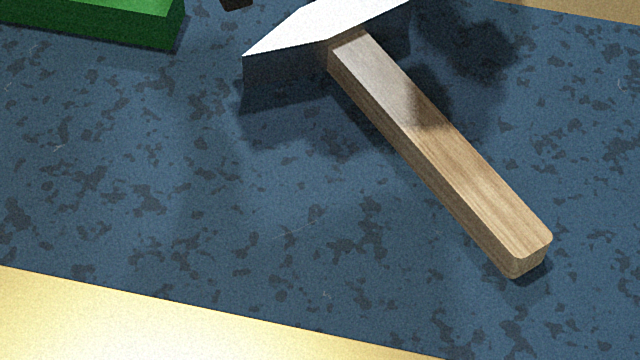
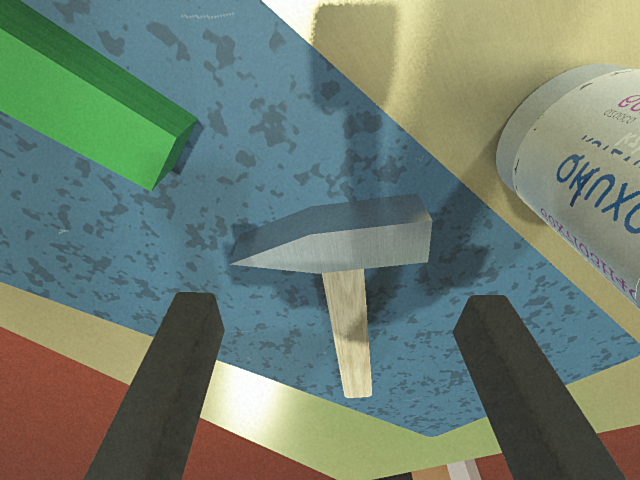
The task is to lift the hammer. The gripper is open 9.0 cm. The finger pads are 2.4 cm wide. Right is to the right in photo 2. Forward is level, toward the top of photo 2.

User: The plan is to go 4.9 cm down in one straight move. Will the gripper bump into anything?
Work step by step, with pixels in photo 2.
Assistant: Path of the gripper's tip: [340, 314] to [335, 236]
Height above the table: 6.0 cm to 1.1 cm
After 3.7 cm, a finger hits the hammer at [241, 259].
Answer: Yes.
